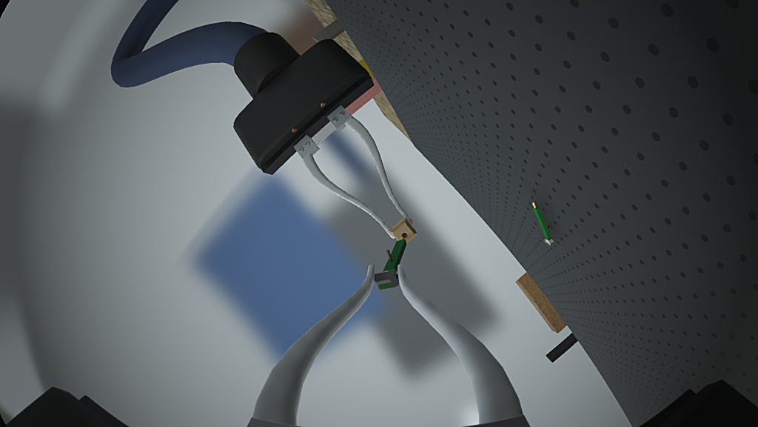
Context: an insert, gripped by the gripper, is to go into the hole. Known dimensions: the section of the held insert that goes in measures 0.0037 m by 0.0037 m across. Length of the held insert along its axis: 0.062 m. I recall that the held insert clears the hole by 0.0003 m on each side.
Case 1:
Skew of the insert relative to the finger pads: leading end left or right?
Right
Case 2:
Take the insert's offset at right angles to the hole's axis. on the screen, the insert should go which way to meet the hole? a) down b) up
a
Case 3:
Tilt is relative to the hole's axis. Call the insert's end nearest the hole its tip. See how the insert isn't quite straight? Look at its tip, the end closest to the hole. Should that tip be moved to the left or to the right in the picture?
Left
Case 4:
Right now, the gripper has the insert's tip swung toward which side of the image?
Right
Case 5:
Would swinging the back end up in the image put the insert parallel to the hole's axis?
Yes
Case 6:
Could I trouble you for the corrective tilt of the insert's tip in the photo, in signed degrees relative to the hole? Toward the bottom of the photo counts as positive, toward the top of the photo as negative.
+8°
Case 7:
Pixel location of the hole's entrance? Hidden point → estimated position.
[404, 235]
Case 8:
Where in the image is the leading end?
[403, 239]
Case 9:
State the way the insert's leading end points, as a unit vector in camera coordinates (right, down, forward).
[0.22, -0.29, 0.93]
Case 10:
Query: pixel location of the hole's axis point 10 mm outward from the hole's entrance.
[405, 238]
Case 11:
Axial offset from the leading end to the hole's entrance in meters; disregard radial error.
Hard to tell from nearly end-on: about 0.000 to 0.022 m. A side view would settle it.
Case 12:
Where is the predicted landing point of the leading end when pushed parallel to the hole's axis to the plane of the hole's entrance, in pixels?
[401, 233]
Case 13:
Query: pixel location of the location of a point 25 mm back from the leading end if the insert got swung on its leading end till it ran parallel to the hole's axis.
[405, 248]
